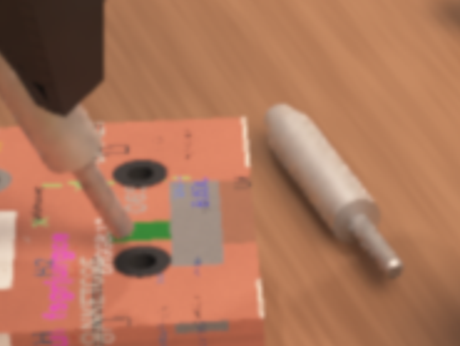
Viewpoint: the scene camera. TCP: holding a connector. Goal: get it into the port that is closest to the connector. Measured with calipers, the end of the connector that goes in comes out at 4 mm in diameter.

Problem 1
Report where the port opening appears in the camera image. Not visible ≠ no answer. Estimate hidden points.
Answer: (142, 261)
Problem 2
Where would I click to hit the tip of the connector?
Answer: (124, 232)
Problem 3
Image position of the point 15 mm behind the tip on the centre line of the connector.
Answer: (82, 165)
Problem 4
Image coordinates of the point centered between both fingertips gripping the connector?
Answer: (36, 82)
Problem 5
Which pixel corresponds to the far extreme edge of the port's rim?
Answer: (141, 253)
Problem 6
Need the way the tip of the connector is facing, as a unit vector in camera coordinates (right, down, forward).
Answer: [0.27, 0.65, 0.71]
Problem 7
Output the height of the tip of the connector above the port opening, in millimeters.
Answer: 2.6
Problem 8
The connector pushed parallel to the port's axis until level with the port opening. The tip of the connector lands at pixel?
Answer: (126, 245)
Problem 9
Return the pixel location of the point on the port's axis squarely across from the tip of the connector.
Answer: (140, 248)
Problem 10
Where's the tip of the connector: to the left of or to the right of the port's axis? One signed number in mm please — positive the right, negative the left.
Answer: -2.3
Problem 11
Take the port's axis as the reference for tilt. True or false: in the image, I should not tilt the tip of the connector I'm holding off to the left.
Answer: False
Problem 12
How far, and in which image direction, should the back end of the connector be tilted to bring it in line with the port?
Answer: 21° to the right
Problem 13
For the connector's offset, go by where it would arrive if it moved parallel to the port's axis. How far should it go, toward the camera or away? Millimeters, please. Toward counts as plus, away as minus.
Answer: +5.0 mm
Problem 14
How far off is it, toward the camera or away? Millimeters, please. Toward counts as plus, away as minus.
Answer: -5.0 mm
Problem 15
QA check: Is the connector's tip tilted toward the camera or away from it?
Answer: The tip is tilted 5° away from the camera.
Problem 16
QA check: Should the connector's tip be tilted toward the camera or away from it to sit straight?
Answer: The tip should be tilted 5° toward the camera.
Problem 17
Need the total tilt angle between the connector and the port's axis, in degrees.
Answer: 22
